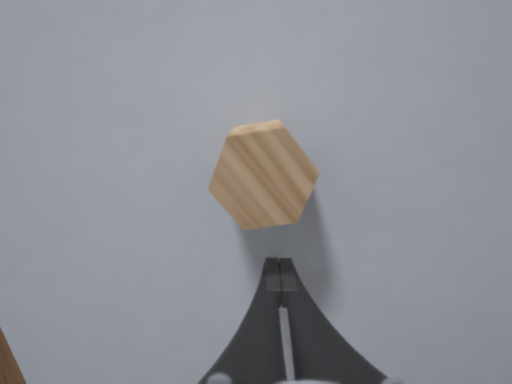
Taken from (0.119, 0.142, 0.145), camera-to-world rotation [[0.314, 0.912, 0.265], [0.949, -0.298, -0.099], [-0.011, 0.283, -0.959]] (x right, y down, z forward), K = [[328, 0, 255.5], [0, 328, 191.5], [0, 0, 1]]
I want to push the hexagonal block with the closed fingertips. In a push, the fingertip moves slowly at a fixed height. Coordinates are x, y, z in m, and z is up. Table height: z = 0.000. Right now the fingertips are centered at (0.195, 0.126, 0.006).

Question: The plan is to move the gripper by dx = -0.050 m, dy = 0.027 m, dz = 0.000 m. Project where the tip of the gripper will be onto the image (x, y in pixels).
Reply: (303, 147)

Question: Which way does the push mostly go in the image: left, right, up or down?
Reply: up

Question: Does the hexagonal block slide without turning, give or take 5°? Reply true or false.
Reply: false
